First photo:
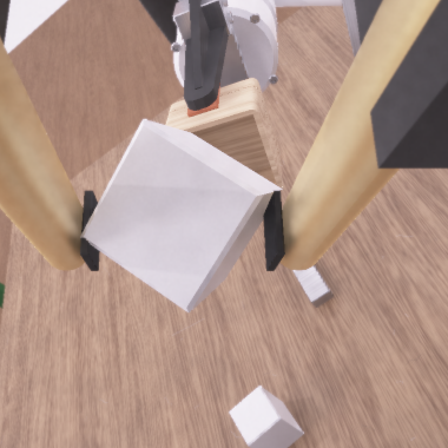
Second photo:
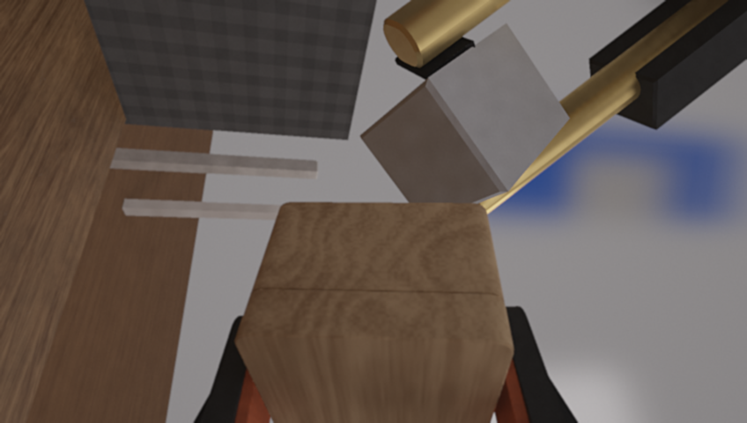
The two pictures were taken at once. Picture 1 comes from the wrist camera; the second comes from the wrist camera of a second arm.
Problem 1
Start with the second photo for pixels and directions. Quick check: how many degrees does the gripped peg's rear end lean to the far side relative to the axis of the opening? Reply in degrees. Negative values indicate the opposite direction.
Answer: -1
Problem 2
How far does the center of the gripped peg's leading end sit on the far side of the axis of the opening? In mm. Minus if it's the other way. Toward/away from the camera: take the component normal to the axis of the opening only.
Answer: 0
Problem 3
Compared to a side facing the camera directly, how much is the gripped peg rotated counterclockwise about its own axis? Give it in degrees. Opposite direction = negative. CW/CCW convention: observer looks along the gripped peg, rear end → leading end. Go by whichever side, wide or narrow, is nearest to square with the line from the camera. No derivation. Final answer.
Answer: +8
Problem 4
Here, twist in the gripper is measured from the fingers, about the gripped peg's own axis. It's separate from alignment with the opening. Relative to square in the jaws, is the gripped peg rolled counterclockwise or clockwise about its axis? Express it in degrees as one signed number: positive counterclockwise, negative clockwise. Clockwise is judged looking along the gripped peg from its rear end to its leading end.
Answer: -31
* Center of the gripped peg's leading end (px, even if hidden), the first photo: [209, 206]
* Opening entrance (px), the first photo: [223, 165]
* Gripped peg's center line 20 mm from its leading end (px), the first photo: [192, 210]
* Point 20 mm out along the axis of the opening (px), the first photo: [220, 195]
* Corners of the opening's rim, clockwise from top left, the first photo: [165, 140], [253, 113], [278, 189], [197, 209]
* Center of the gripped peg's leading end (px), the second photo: [424, 162]
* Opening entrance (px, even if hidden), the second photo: [383, 271]
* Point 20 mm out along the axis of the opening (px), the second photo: [387, 209]
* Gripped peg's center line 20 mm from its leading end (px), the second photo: [460, 130]
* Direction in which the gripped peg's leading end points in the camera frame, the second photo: [-0.61, 0.56, -0.56]
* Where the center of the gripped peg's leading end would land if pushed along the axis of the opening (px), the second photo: [428, 271]
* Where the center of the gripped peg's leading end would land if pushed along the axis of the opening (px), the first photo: [216, 145]
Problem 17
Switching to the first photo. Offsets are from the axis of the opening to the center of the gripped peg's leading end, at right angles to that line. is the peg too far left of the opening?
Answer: yes
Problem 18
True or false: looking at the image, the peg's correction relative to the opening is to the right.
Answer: True
